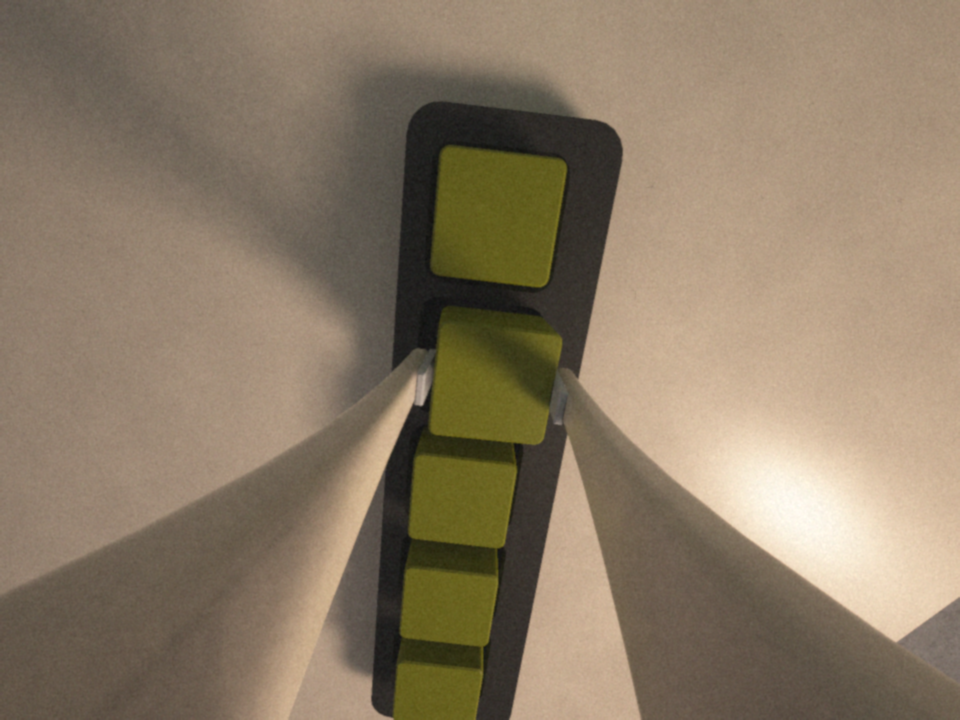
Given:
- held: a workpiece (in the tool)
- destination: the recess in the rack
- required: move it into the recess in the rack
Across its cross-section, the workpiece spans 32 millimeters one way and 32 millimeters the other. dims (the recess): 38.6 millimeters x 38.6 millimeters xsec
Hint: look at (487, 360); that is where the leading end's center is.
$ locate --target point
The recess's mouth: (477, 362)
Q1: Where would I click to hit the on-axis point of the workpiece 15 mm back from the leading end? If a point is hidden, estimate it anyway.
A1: (491, 376)
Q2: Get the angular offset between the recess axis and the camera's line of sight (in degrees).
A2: 17
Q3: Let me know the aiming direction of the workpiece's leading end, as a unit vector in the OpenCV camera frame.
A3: [-0.03, -0.30, 0.95]
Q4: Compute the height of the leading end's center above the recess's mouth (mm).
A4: 1
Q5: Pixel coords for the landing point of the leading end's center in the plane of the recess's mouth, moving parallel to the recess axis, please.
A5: (487, 359)
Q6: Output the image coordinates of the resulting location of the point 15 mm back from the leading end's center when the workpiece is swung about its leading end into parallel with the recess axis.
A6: (488, 376)
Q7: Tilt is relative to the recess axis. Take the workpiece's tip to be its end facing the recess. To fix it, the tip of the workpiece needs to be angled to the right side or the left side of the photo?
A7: It needs to be angled to the right side.
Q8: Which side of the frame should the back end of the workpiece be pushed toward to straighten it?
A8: Left
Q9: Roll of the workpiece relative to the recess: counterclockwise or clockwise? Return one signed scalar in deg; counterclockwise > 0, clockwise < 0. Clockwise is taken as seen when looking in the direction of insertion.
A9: -1
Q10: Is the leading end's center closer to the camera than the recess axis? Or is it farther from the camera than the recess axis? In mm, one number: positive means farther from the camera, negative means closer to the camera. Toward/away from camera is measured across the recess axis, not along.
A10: -1
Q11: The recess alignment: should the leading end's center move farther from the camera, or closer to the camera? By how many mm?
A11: 1 mm farther
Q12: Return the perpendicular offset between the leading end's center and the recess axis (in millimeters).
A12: 3
